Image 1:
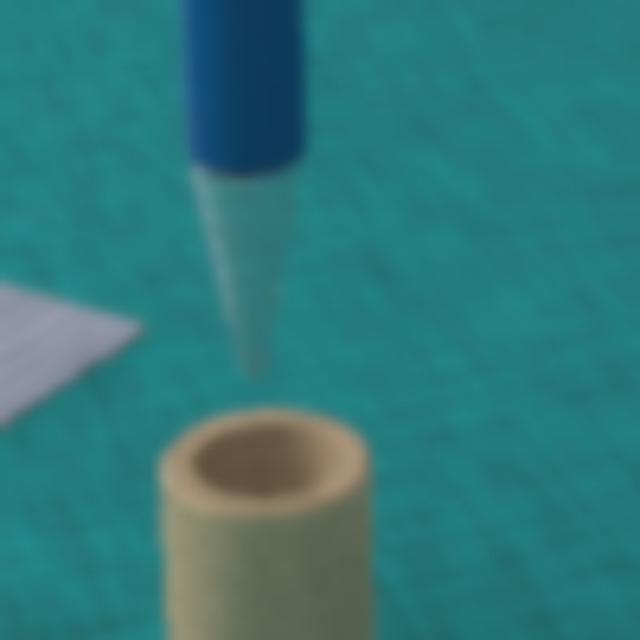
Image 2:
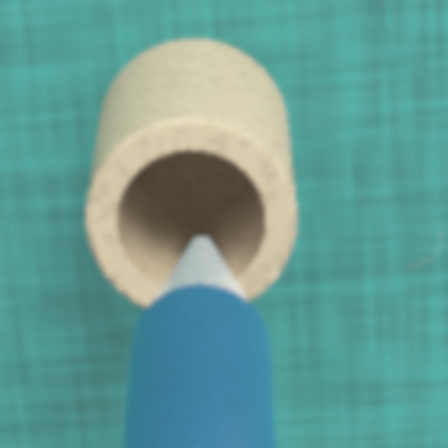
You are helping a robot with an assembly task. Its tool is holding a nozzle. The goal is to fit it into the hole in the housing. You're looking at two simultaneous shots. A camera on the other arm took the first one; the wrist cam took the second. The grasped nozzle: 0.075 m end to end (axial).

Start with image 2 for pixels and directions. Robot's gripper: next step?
It's lined up and straight, so push it straight in.
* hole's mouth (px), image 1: (266, 459)
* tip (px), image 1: (254, 375)
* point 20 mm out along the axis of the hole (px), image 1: (259, 250)
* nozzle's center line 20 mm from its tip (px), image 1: (247, 162)
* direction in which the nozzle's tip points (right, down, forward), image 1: [0.01, 0.96, 0.27]
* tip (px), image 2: (201, 247)
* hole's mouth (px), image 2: (191, 221)
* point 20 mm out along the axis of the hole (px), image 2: (189, 309)
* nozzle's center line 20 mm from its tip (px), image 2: (200, 341)
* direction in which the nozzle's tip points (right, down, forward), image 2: [0.00, -0.49, 0.87]
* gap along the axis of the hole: 7.8 mm
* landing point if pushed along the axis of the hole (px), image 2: (201, 215)
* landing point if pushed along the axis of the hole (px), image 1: (256, 455)
